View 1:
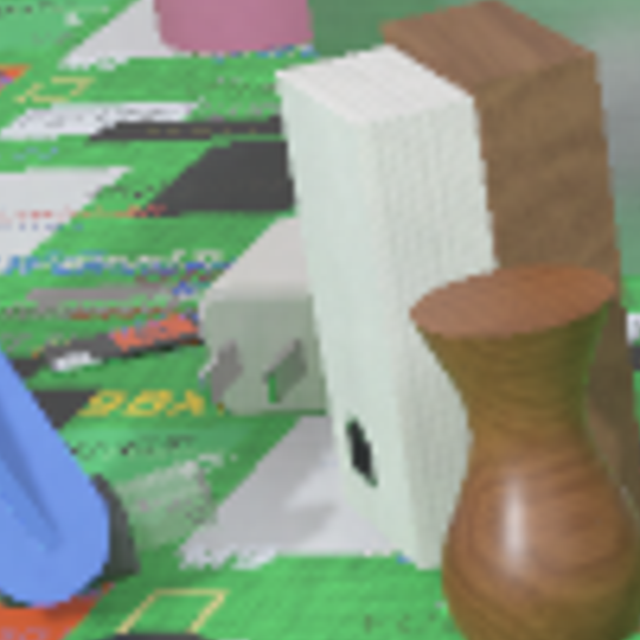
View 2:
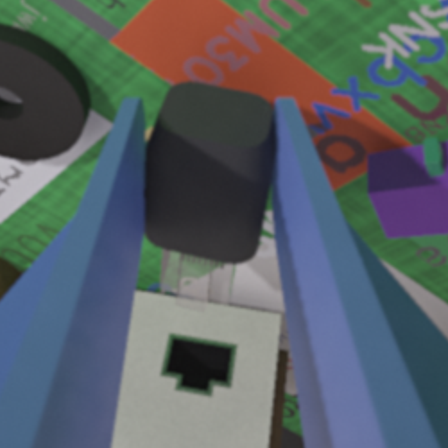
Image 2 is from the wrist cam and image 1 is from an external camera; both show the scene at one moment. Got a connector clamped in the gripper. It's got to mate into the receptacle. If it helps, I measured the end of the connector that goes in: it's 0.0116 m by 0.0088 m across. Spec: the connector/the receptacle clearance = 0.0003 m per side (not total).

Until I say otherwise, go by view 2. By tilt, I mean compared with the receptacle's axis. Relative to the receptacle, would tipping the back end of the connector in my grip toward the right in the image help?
No
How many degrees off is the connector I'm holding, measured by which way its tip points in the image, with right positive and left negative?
-4°
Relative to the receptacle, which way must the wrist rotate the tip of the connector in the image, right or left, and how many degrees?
Right, 4 degrees
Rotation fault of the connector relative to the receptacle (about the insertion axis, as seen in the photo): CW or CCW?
CW
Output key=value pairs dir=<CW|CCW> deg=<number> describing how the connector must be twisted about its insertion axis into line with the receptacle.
dir=CCW deg=3
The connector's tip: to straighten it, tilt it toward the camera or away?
Away, by 4°.
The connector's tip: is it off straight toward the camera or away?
Toward, by 4°.
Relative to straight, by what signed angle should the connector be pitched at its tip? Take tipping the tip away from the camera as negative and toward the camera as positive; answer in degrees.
-4°
